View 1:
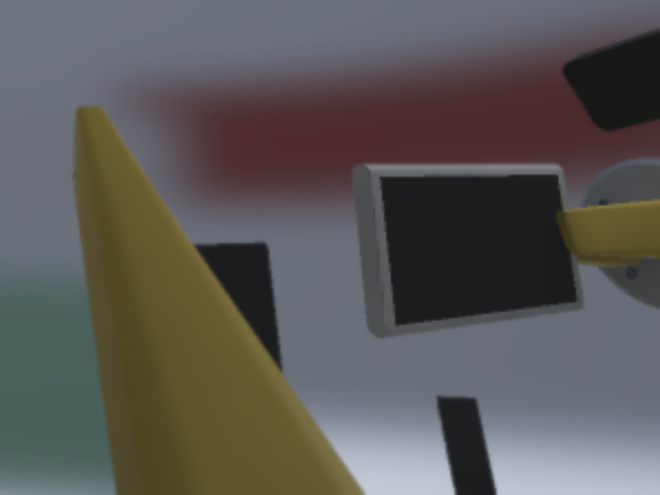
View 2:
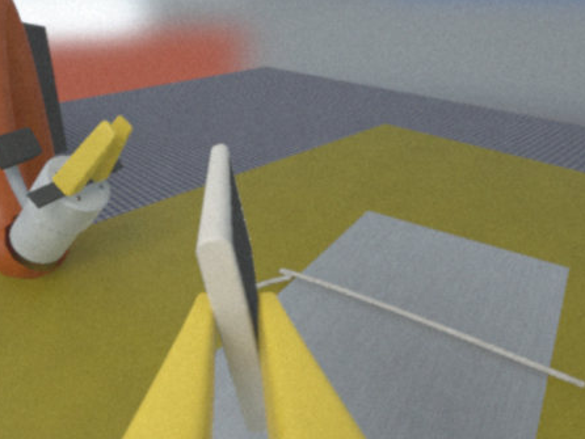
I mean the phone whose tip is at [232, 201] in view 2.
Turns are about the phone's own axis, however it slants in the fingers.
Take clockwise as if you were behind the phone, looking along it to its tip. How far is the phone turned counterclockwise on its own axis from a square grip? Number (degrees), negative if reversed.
13
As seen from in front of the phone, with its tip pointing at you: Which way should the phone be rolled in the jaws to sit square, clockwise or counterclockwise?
Counterclockwise
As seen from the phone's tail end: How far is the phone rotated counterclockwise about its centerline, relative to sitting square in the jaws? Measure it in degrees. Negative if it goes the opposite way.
13
